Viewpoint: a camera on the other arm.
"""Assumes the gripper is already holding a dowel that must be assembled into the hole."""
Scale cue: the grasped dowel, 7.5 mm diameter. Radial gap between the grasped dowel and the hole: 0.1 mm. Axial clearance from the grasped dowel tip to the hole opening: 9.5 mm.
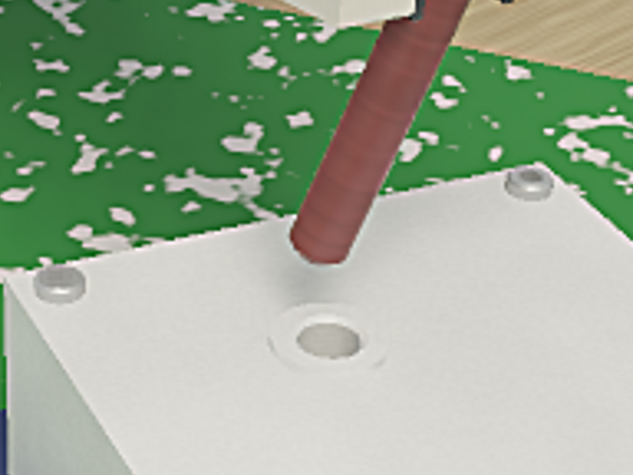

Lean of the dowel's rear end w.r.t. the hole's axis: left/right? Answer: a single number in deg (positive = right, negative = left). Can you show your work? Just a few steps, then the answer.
Bottom at [314, 253]
30 mm back along its center line: [417, 32]
If it were straight, that would be at [336, 20]
The difference has a component of 82.3 px right
At about 9.23 px/mm, that's 82.3 / 9.23 = 8.9 mm
Its rear end leans asin(8.9 / 30) = 17° that way, so its bottom points left
Answer: 17
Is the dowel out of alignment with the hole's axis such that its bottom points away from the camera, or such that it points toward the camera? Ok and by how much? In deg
toward, 3 degrees
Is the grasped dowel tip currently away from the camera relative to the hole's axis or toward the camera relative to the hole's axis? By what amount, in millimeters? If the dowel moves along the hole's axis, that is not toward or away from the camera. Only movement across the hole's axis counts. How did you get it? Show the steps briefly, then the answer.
Bottom at [314, 253], hole at [329, 336]
Gap along the axis ≈ 9.5 mm
Pushed straight in, it lands at [307, 319]
Its miss has a component of 15.0 px away from the camera
Scale that way ≈ 4.7 px/mm
Offset = 15.0 / 4.7 = 3.2 mm
Answer: away, 3.2 mm
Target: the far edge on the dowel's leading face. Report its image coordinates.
[314, 243]
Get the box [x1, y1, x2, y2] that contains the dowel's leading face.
[294, 241, 333, 266]
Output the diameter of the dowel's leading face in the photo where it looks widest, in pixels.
42 px
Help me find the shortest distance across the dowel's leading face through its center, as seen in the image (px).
20 px
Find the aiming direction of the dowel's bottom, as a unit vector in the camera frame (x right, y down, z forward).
[-0.31, 0.75, 0.59]
